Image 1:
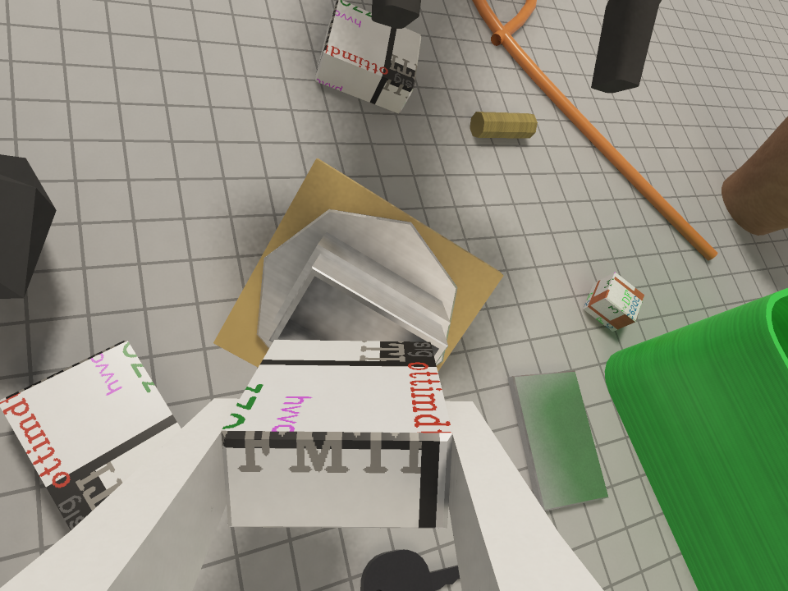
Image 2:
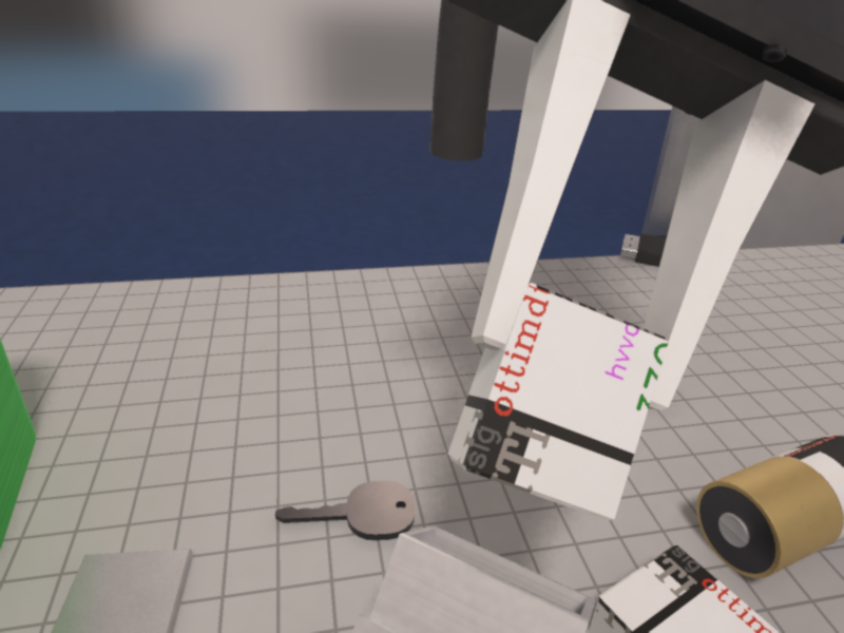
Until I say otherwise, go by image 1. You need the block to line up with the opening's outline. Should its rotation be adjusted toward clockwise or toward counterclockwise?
It should be adjusted toward clockwise.
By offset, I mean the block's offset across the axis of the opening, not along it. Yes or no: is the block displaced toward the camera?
No
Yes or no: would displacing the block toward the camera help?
Yes
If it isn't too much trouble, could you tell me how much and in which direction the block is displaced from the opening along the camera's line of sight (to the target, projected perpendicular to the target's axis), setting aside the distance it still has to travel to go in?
1.3 mm away from the camera
